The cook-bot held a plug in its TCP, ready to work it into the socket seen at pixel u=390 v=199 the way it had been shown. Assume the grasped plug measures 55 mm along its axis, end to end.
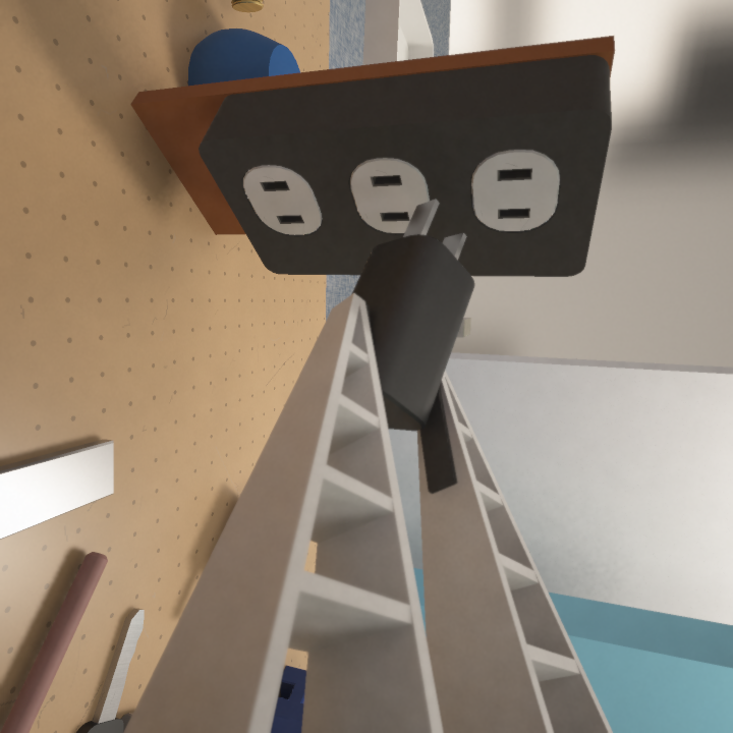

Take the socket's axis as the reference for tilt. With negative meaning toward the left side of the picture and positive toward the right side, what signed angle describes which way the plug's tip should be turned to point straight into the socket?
-9°
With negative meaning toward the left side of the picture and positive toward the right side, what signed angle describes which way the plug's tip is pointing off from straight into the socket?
+9°
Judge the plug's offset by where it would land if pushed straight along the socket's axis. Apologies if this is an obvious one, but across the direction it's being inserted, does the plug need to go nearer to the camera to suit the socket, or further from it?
further
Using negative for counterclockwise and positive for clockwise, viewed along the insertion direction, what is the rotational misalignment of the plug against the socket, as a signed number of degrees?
-29°
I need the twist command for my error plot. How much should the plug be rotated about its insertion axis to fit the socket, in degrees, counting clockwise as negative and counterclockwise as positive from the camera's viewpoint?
-29°
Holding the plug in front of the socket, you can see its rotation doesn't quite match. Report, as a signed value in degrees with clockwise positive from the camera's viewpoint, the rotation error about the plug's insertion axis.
-29 degrees
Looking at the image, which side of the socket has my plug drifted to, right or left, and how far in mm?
Right, 14.7 mm
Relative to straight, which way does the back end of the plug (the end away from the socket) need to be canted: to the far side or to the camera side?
Camera side
